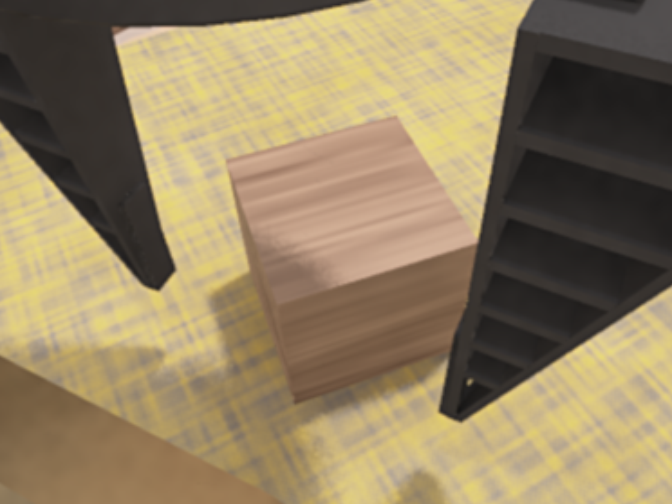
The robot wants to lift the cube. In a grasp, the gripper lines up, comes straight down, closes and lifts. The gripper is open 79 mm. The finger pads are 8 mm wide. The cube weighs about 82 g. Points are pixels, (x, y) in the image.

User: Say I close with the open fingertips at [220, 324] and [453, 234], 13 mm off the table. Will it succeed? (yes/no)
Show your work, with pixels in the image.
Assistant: Way in: clear.
The fingers overlap it by 38 mm from their tips.
Width at the pads: 51 mm
Once gripped, the pads press on it about 5° from head-on.
Weight: about 82 g
Center of mass: [346, 258], 3 mm horizontally from the middle of where it's gripped
The pads can hold that.
Answer: yes
